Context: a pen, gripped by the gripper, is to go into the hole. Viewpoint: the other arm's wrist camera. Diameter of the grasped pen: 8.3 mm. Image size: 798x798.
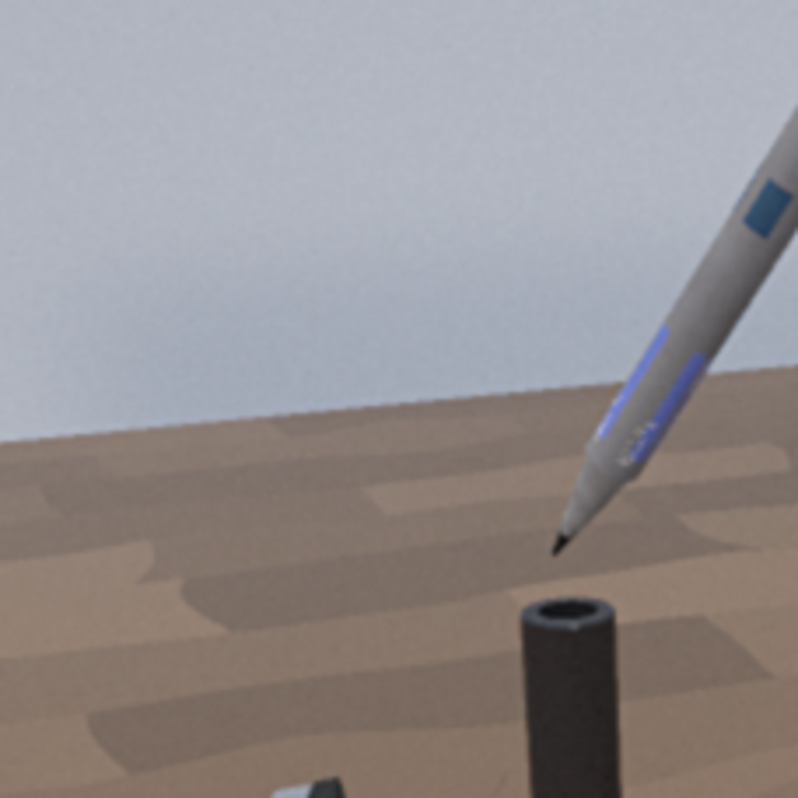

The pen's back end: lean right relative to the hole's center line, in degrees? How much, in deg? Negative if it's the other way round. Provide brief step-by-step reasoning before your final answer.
Bottom at (553, 554)
50 mm back along its center line: (738, 263)
If it were straight, that would be at (536, 187)
The difference has a component of 194.8 px right
At about 7.7 px/mm, that's 194.8 / 7.7 = 25.3 mm
Its back end leans asin(25.3 / 50) = 30° that way, so its bottom points left
Answer: +30

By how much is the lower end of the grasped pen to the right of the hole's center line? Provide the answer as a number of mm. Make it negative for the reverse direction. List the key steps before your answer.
Bottom at (553, 554), hole at (567, 610)
Gap along the axis ≈ 9.2 mm
Pushed straight in, it lands at (556, 615)
Its miss has a component of 11.4 px left
Scale that way ≈ 6.83 px/mm
Offset = 11.4 / 6.83 = 1.7 mm
Answer: -1.7

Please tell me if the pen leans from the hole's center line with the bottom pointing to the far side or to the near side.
far side
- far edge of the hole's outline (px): (567, 601)
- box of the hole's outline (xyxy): [537, 601, 598, 620]
